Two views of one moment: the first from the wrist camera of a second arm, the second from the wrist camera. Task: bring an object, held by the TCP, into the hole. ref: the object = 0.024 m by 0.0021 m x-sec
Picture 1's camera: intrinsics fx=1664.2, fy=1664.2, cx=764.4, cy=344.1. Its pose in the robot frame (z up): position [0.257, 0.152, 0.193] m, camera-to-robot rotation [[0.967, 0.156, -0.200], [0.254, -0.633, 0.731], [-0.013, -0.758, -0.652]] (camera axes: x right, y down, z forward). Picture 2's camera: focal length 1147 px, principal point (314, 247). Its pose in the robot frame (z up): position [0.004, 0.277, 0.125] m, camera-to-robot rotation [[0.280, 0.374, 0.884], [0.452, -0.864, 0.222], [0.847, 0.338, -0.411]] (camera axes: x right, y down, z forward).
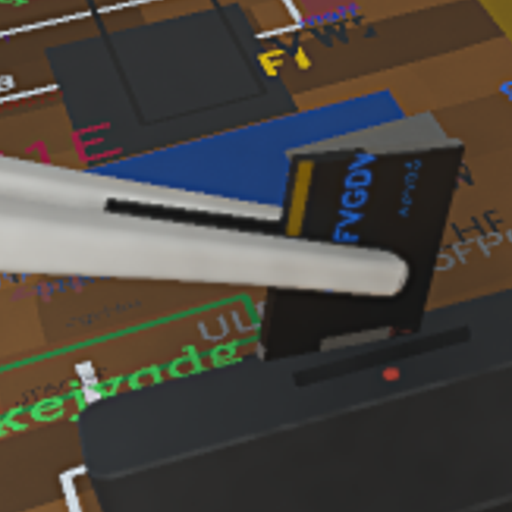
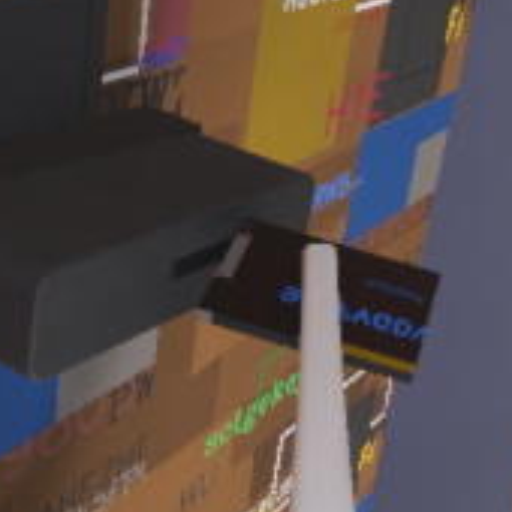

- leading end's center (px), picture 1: (339, 343)
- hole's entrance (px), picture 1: (383, 356)
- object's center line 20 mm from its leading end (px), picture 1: (365, 225)
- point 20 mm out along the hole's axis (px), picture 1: (359, 243)
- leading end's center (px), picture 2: (222, 265)
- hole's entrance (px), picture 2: (221, 251)
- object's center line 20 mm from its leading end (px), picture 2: (349, 303)
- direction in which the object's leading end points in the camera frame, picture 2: [-0.96, -0.28, 0.10]
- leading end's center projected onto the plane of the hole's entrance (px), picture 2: (201, 256)
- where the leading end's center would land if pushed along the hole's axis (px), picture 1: (344, 364)
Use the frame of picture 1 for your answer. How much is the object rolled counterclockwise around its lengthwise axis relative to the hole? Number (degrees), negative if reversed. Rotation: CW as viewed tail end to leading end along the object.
15
